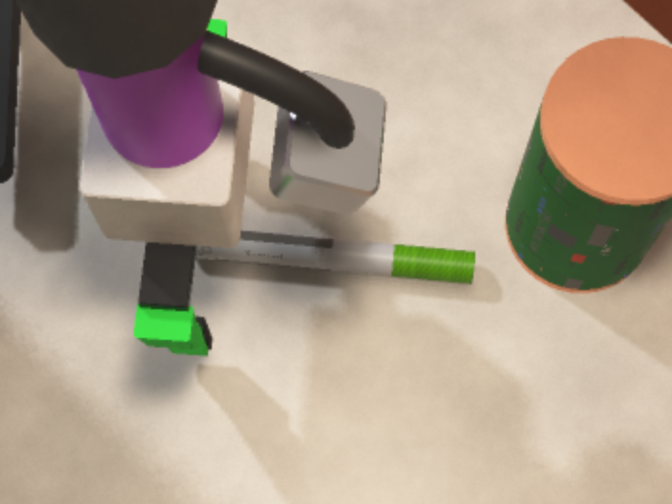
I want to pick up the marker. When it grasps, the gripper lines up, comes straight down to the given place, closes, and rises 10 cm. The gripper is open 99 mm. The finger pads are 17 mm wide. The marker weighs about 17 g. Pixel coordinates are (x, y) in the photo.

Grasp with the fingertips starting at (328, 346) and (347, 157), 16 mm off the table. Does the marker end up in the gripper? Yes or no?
No
